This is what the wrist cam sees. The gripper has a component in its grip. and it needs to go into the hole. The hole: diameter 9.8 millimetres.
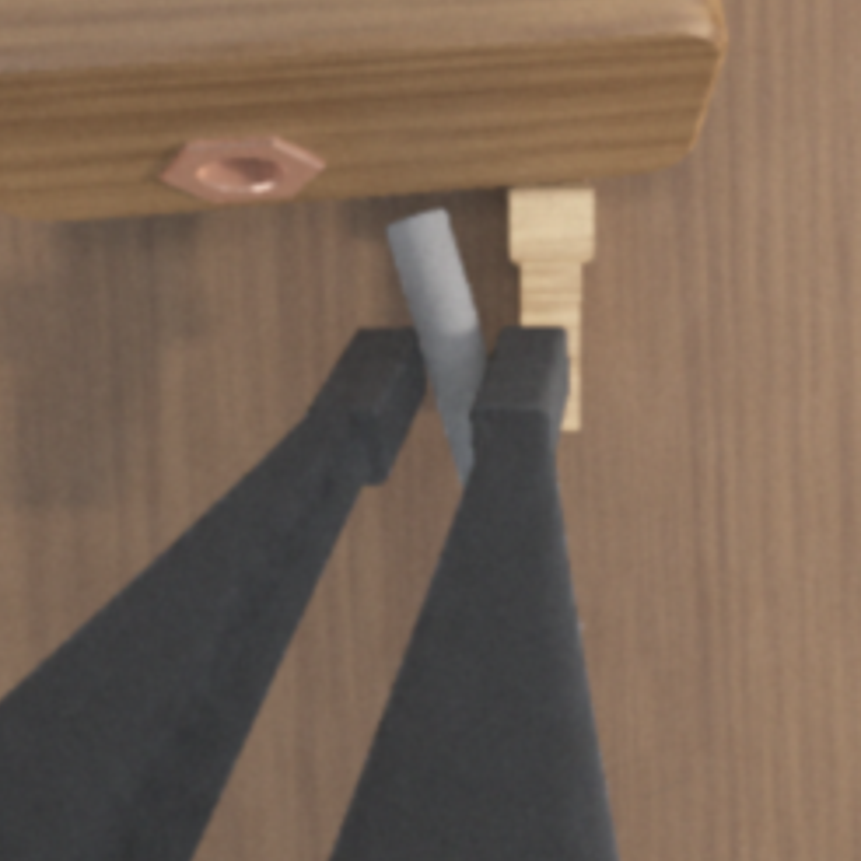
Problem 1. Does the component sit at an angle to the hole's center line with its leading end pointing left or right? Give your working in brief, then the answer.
Leading end at [415, 220]
20 mm back along its center line: [456, 359]
If it were straight, that would be at [422, 361]
The difference has a component of 37.3 px right
At about 7.58 px/mm, that's 37.3 / 7.58 = 4.9 mm
Its rear end leans asin(4.9 / 20) = 14° that way, so its leading end points left
=> Left
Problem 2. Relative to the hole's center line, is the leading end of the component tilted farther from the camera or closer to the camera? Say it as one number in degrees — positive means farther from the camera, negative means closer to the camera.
-13
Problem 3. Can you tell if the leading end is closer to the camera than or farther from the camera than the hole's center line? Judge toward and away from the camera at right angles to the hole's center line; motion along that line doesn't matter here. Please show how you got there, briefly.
Leading end at [415, 220], hole at [243, 175]
Gap along the axis ≈ 2.4 mm
Pushed straight in, it lands at [414, 203]
Its miss has a component of 36.1 px farther from the camera
Scale that way ≈ 2.94 px/mm
Offset = 36.1 / 2.94 = 12.3 mm
=> Farther
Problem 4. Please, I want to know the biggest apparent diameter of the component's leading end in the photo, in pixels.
61 px
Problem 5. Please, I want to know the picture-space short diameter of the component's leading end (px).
7 px
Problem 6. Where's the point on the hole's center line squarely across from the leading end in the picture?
[242, 192]
